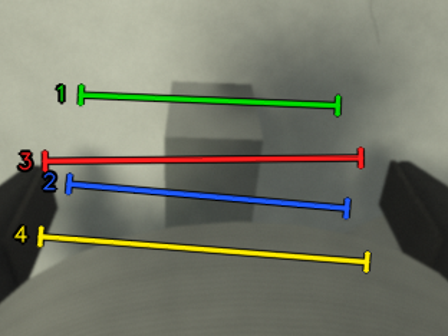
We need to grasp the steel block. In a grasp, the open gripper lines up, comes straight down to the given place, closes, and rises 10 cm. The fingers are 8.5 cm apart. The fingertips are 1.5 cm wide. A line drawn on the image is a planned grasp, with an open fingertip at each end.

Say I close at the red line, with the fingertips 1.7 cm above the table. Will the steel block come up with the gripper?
Yes
